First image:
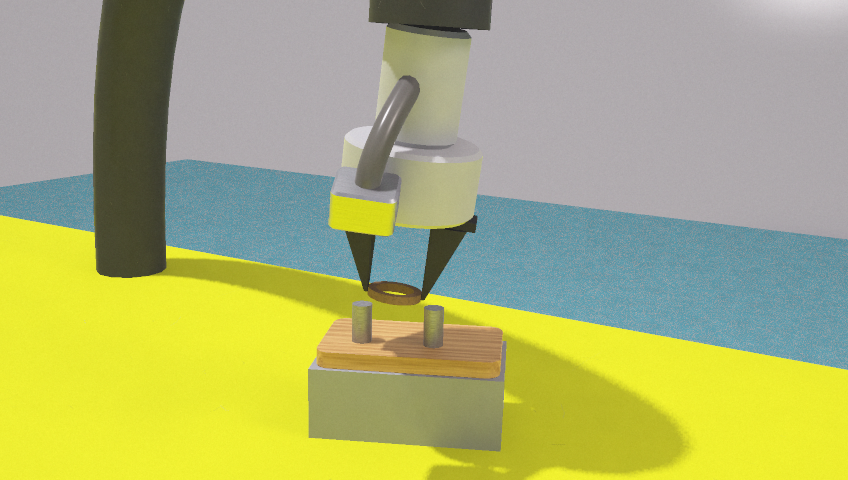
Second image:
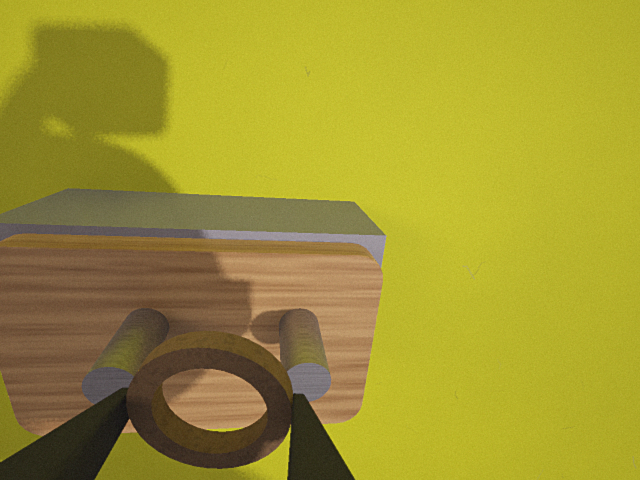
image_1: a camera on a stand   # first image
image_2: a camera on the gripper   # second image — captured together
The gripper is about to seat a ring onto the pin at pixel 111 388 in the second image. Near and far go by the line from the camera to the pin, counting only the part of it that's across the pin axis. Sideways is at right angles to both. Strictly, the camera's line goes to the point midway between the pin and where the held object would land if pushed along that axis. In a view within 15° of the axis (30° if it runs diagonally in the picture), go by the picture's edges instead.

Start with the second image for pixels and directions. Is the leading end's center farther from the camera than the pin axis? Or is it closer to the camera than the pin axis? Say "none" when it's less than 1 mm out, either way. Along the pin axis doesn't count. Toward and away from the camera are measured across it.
closer

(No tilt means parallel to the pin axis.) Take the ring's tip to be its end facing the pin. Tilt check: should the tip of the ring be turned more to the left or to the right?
left

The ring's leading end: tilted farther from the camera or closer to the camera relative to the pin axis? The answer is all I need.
closer

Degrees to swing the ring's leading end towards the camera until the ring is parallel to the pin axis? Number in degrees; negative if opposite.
-3

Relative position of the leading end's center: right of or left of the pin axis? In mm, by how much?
21 mm right

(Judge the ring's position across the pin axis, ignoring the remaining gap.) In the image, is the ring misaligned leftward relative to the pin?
No
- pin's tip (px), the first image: [434, 307]
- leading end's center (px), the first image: [394, 297]
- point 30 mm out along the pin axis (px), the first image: [435, 260]
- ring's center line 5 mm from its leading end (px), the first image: [395, 289]
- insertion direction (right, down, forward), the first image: [-0.03, 0.97, 0.23]
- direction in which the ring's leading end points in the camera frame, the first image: [-0.14, 0.97, 0.22]
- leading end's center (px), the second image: [216, 393]
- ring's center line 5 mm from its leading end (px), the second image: [210, 412]
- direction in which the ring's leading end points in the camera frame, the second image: [0.00, -0.38, 0.93]
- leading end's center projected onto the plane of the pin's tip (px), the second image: [220, 371]
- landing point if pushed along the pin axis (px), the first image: [393, 307]

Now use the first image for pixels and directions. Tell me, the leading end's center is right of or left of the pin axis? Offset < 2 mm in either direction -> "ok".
left

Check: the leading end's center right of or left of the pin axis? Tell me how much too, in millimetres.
25 mm left
